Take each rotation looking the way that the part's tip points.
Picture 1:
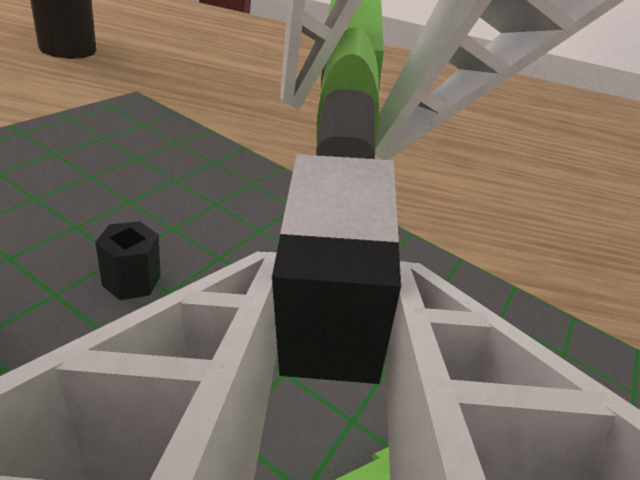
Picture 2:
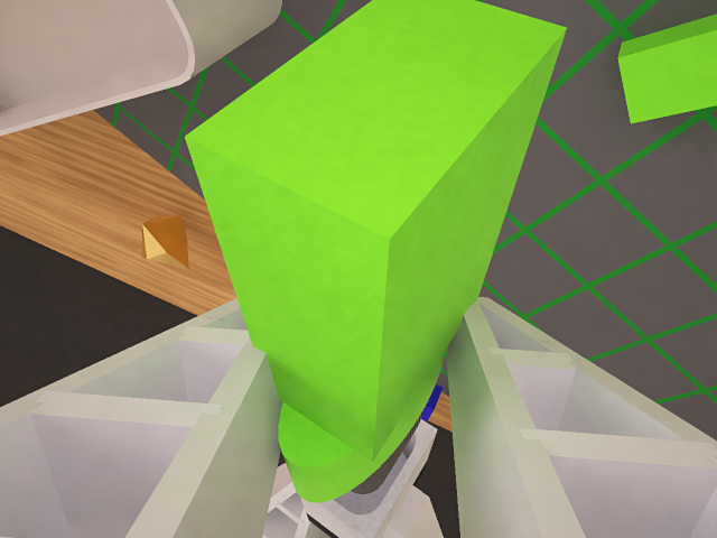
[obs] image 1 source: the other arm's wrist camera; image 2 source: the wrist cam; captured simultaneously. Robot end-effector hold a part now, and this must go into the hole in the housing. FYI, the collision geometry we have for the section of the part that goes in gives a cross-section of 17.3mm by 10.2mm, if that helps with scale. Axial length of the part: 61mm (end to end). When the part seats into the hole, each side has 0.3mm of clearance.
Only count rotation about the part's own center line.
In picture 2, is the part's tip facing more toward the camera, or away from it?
Away
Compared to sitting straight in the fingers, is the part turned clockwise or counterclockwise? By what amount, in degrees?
Clockwise, 30°
